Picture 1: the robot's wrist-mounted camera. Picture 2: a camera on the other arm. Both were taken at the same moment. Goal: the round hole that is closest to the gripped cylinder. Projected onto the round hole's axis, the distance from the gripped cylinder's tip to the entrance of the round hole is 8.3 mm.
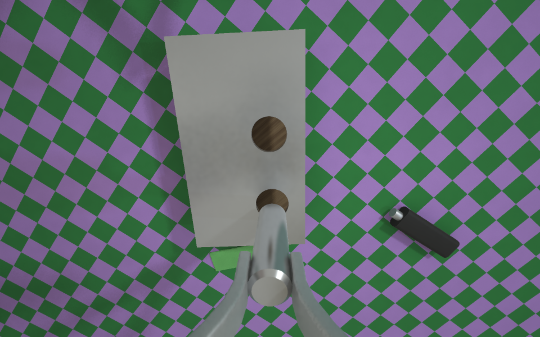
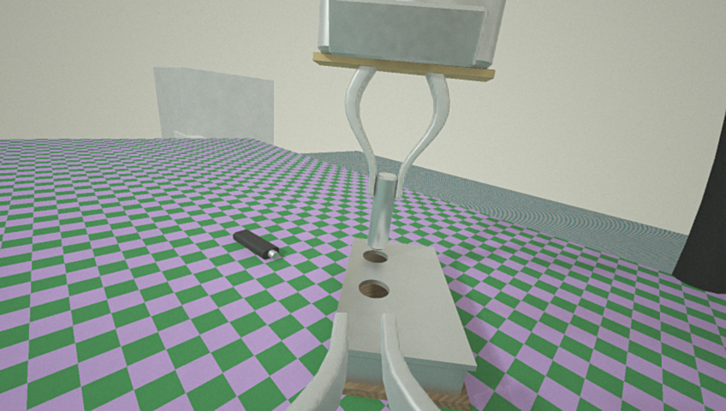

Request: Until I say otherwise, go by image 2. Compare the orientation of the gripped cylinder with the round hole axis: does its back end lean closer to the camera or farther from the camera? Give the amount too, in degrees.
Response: 1° closer
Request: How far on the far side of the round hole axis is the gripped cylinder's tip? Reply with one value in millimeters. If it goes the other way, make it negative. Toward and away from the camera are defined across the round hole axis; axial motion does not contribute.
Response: 4.0
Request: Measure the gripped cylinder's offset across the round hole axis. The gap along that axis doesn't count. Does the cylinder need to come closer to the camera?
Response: Yes.
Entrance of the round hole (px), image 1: (272,204)
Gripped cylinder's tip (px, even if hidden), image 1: (272,214)
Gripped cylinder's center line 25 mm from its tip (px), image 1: (271,235)
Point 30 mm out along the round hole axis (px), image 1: (272,226)
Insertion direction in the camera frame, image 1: [0.01, -0.29, 0.96]
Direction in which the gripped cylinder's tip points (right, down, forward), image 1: [0.03, -0.26, 0.96]
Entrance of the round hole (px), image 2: (375,256)
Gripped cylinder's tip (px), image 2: (376,246)
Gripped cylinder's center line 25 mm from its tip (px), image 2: (380,220)
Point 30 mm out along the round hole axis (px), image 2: (379,225)
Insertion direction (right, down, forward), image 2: [-0.10, 0.94, 0.33]
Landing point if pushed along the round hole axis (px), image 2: (375,254)
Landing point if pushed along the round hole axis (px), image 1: (272,209)
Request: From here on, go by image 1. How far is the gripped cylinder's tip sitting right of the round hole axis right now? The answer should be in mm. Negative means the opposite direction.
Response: 0.1
